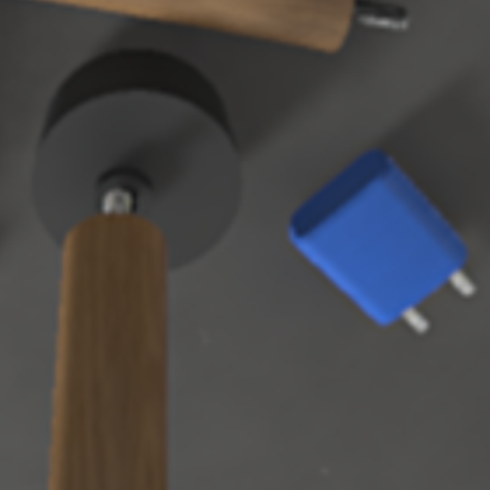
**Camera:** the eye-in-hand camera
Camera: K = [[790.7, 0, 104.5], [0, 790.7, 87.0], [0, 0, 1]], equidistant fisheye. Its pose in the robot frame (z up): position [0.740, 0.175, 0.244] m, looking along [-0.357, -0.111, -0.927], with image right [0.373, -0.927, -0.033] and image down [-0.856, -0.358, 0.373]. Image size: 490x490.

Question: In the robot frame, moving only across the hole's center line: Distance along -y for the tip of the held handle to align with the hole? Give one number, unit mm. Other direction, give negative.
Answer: 1.6

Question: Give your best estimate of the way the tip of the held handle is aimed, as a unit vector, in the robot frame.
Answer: [0.15, 0.06, -0.99]

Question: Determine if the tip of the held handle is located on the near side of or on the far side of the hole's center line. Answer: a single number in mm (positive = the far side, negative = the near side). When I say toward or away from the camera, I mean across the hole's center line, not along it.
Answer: -1.0

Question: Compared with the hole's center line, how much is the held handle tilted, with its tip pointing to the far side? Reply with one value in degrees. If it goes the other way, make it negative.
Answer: -9.1

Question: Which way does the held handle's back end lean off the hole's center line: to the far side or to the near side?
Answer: Far side

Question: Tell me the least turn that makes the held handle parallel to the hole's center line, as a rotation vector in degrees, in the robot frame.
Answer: [-3, 8, 0]

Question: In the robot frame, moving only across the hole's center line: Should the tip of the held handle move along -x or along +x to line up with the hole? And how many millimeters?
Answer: 0.5 mm -x

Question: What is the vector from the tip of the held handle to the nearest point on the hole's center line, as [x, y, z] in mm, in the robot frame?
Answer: [-0.5, -1.6, 0.0]

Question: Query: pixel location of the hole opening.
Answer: (123, 202)

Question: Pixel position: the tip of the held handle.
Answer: (117, 199)

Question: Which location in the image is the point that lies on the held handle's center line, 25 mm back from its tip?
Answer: (115, 273)

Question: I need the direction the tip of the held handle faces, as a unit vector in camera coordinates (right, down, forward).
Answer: [0.03, -0.51, 0.86]

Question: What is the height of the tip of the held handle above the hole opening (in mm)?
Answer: 0.6

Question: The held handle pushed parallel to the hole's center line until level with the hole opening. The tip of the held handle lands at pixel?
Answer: (118, 198)

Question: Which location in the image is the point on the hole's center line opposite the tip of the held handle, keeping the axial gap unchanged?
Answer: (123, 203)
